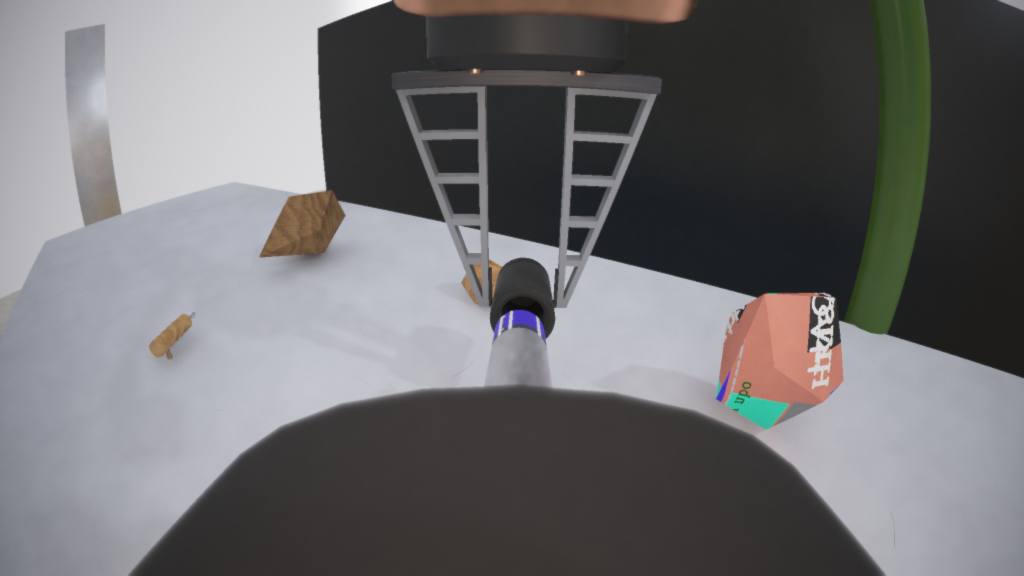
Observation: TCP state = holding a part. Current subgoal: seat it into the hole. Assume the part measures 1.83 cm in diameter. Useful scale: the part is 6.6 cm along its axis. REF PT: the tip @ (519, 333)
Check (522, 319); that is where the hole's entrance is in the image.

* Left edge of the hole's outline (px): (499, 318)
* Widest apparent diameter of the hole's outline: 46 px
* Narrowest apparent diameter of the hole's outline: 42 px
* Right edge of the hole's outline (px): (545, 320)
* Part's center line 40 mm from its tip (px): (518, 379)
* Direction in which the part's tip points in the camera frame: [0.02, -0.21, 0.98]
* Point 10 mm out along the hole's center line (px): (522, 329)
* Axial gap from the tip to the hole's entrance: 19 mm
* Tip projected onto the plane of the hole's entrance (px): (520, 313)
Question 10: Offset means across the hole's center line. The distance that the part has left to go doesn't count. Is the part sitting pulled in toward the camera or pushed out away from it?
Pulled in toward the camera, 3 mm.
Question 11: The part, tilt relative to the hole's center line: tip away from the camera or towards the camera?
Away
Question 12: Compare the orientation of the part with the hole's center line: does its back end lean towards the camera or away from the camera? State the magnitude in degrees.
Towards, 6.9 deg
